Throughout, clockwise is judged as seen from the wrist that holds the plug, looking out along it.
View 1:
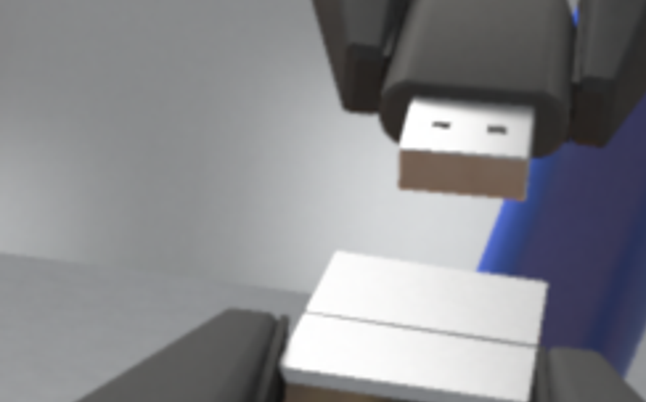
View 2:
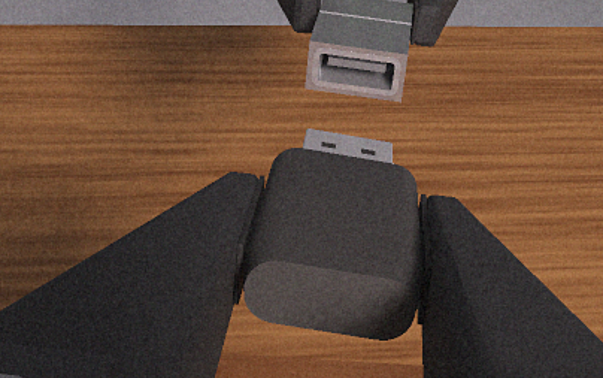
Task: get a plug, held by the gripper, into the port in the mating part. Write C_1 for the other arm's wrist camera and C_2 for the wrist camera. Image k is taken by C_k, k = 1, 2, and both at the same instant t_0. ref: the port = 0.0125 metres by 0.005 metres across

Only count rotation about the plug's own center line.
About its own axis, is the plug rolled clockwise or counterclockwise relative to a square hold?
Clockwise
